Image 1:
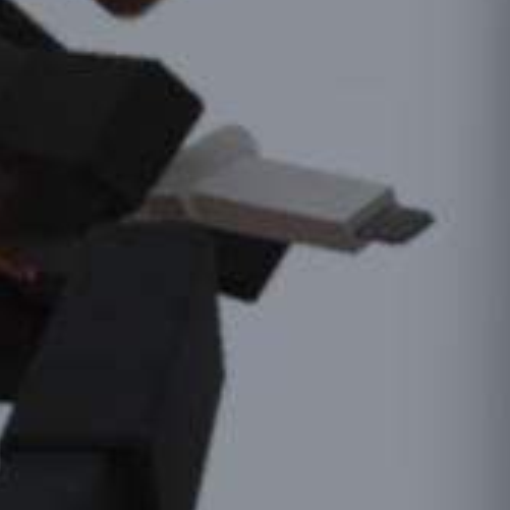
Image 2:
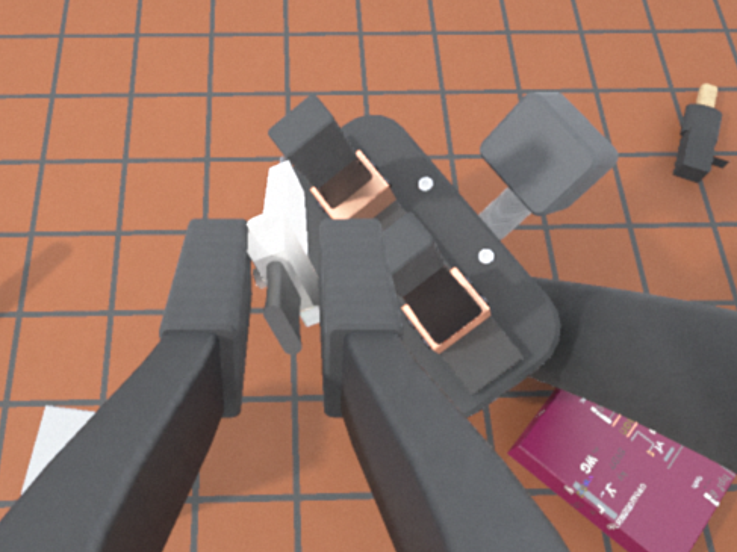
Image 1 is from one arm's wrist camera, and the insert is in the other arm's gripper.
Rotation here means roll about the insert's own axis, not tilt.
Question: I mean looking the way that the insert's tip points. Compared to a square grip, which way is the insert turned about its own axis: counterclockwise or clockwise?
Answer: Counterclockwise
